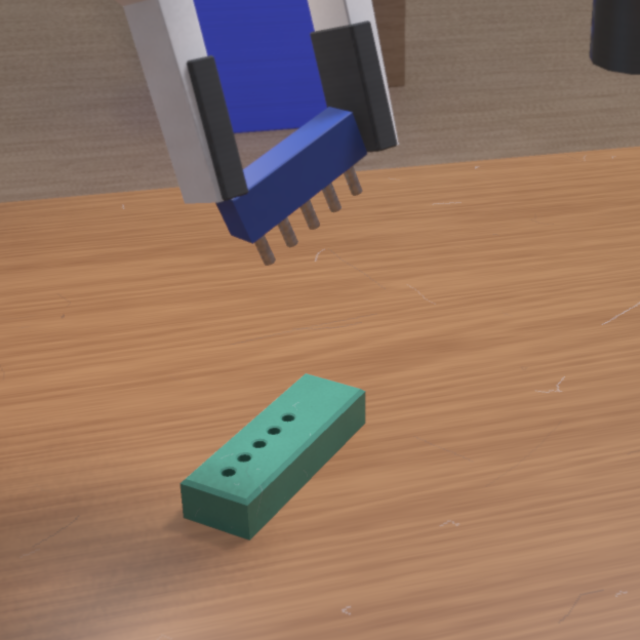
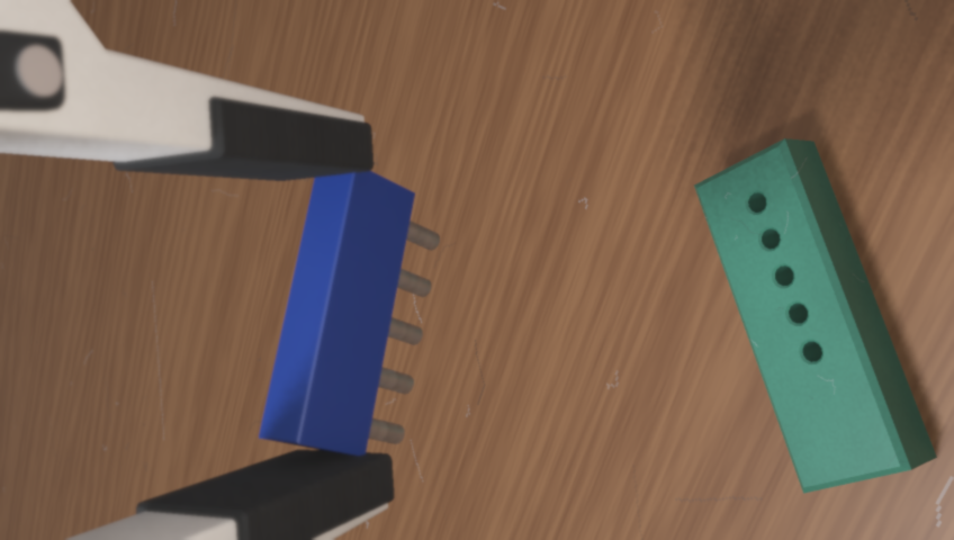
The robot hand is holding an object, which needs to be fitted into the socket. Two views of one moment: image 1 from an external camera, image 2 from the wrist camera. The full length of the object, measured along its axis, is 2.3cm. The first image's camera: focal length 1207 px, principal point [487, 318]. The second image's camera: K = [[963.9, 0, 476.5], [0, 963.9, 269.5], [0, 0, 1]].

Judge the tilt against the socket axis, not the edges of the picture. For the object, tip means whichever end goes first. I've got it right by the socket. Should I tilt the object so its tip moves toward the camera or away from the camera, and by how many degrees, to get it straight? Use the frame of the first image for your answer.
Tip toward the camera, 8°
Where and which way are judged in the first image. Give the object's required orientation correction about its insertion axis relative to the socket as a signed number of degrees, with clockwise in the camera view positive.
-19°
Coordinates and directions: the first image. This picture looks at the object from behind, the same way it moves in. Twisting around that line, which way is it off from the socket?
Clockwise.
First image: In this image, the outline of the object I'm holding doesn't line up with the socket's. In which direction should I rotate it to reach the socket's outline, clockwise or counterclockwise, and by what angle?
Counterclockwise, 19°.
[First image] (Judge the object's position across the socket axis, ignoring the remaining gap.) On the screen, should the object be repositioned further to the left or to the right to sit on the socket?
It should be repositioned further to the left.
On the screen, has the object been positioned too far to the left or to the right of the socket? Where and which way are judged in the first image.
It has been positioned too far to the right.
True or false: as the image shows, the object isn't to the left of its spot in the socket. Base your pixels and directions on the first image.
True
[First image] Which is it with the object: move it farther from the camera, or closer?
Move it farther from the camera, 16 mm.
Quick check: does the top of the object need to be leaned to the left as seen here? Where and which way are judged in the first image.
No.
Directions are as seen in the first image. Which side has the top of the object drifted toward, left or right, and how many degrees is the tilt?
Left, 18°
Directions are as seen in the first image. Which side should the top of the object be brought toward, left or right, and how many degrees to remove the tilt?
Right, 18°
